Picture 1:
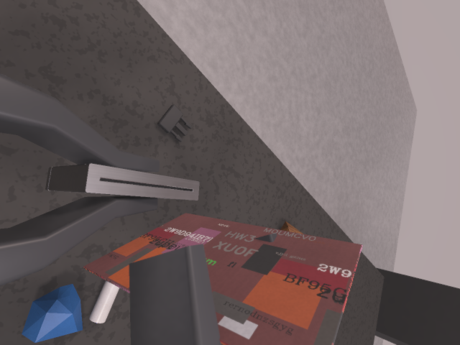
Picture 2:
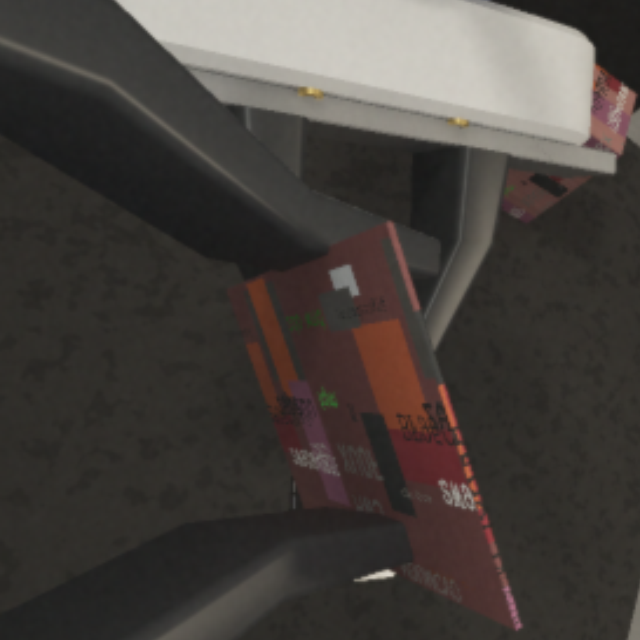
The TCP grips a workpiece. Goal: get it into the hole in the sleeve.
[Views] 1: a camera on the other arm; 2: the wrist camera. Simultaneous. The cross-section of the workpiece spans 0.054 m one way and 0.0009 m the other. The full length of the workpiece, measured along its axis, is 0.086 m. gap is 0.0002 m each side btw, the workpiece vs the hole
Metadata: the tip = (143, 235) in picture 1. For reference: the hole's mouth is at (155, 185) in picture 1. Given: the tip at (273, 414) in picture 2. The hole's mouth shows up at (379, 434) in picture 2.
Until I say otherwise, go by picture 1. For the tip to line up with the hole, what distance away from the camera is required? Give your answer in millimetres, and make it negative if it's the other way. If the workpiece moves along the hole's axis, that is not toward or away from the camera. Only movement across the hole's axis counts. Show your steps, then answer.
Picture 1: tip at (143, 235), hole at (155, 185)
Picture 2: tip at (273, 414), hole at (379, 434)
Let g be the gap along the axis, d the offset away from picture 1's camera, and s the offset downward in picture 1
s ≈ 23.6 mm
In picture 1 it looks -4.2 mm out along the axis: 0.62 g + 0.77 d - 0.12 s = -4.2
In picture 2 it looks -1.4 mm across the axis (down is positive): 1.0 d + 0.05 s = -1.4
Solving: g = 1.0 mm, d = -2.6 mm
Final answer: 2.6
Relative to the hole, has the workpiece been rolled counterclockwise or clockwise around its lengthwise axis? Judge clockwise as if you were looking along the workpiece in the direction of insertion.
counterclockwise
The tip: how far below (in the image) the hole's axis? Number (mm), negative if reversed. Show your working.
Tip at (143, 235), hole at (155, 185)
Gap along the axis ≈ 0.8 mm
Pushed straight in, it lands at (142, 235)
Its miss has a component of 50.5 px down in the image
Scale that way ≈ 2.14 px/mm
Offset = 50.5 / 2.14 = 23.6 mm
Final answer: 23.6
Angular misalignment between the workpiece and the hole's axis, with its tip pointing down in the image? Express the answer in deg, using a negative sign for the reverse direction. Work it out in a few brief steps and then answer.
Tip at (143, 235)
50 mm back along its center line: (233, 261)
If it were straight, that would be at (234, 253)
The difference has a component of 8.3 px down in the image
At about 3.04 px/mm, that's 8.3 / 3.04 = 2.7 mm
Its rear end leans asin(2.7 / 50) = 3° that way, so its tip points up in the image
Final answer: -3
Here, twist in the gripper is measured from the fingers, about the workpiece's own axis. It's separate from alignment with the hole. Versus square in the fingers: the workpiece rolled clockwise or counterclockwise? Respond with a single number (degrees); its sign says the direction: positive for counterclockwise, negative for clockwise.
22
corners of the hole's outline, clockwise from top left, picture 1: (103, 178), (191, 189), (191, 191), (102, 181)
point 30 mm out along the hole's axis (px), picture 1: (201, 186)
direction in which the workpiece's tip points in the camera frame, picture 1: [-0.81, -0.02, 0.58]
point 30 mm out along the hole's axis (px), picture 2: (443, 441)
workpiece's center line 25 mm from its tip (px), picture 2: (309, 418)
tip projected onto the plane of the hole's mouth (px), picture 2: (271, 414)
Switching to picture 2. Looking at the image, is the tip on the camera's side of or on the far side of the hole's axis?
camera's side
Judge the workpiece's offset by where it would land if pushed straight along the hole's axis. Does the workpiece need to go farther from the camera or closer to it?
Farther from the camera, by 23.7 mm.
